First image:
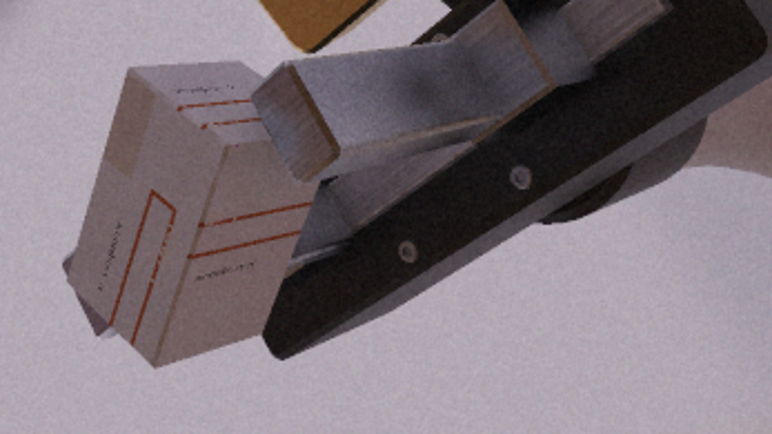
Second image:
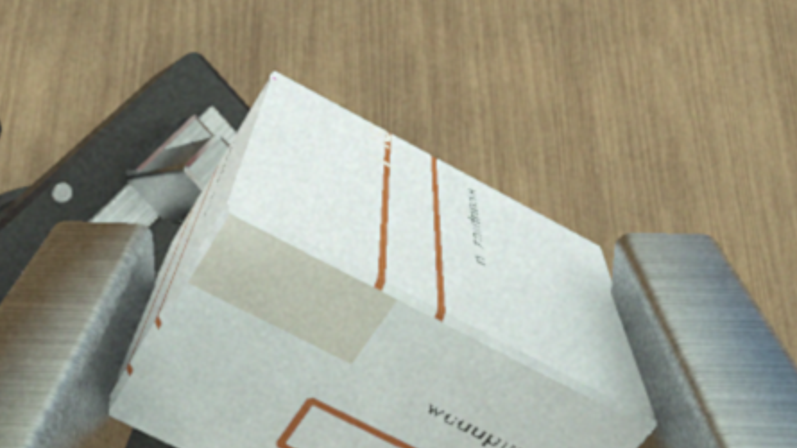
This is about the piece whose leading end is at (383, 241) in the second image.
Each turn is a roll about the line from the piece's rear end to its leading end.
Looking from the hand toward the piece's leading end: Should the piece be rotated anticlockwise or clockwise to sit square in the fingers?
anticlockwise
